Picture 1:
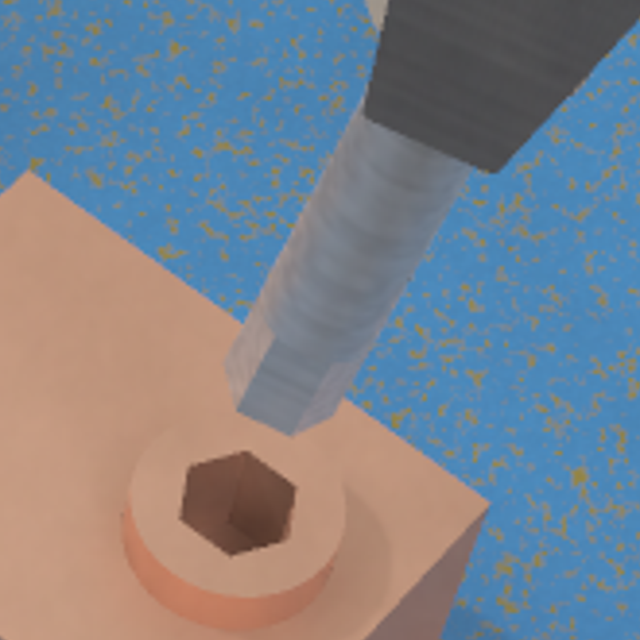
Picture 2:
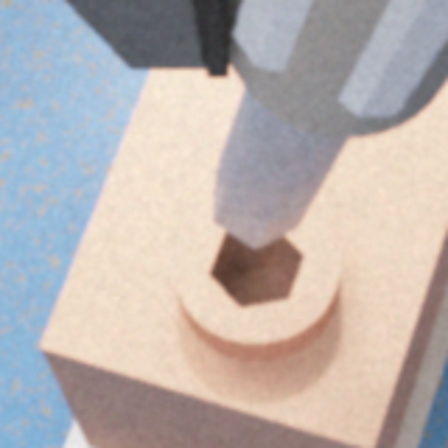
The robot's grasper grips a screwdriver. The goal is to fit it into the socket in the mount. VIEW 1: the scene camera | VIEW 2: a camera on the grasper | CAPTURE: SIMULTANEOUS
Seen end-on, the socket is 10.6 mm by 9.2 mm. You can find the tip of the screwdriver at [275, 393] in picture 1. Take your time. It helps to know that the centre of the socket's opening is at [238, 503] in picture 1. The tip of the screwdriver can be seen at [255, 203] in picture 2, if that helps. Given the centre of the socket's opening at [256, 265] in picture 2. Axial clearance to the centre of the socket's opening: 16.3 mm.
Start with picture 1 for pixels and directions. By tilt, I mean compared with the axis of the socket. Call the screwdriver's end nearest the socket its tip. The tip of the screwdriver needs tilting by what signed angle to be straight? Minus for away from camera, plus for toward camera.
-9.9°
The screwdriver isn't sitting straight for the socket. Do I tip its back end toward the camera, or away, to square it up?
Toward
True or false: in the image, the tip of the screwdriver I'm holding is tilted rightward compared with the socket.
False
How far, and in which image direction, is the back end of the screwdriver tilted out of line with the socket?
9.2° to the right
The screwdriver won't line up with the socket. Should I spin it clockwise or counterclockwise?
Spin it 18.0° clockwise.
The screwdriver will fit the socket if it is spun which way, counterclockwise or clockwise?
clockwise
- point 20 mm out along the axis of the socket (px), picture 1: [274, 372]
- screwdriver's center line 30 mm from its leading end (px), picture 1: [412, 143]
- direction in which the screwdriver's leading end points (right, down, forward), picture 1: [-0.29, 0.59, 0.75]
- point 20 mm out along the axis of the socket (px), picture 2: [247, 181]
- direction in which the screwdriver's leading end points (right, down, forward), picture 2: [-0.19, 0.16, 0.97]
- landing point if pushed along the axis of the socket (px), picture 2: [262, 269]
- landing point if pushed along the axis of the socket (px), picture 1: [246, 499]
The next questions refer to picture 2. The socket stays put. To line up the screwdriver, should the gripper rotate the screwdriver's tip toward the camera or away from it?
Rotate the tip 9.3° toward the camera.
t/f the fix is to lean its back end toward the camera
false
